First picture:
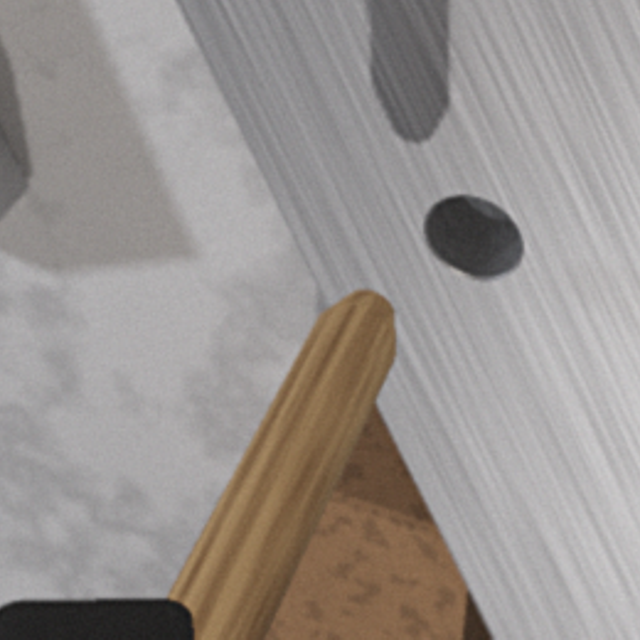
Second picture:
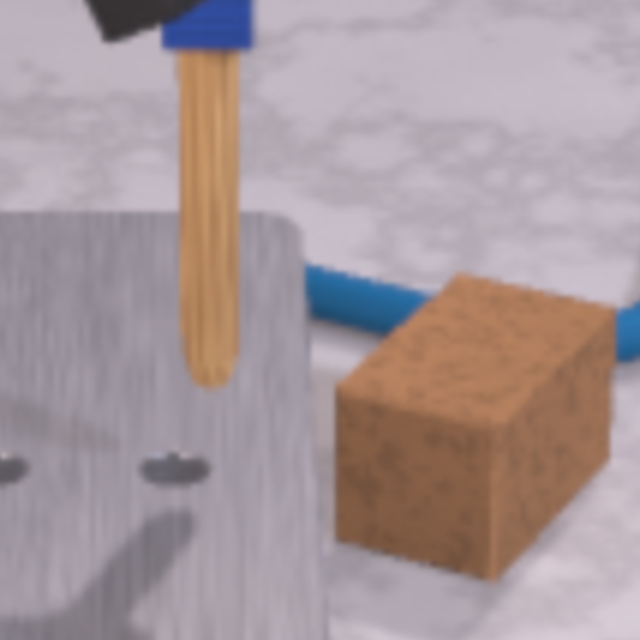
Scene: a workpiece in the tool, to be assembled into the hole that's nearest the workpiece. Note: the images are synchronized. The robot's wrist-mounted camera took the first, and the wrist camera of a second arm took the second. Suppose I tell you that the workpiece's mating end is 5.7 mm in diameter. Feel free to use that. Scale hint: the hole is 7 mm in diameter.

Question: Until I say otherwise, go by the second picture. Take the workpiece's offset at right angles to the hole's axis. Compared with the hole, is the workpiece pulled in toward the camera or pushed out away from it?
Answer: Pulled in

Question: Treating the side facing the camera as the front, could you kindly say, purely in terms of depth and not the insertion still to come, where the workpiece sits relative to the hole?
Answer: In front of it

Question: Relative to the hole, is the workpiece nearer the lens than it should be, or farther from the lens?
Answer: Nearer

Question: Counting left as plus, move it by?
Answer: 4 mm

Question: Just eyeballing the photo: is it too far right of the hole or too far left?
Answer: It's too far right.

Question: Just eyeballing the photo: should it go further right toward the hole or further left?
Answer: It should go further left.
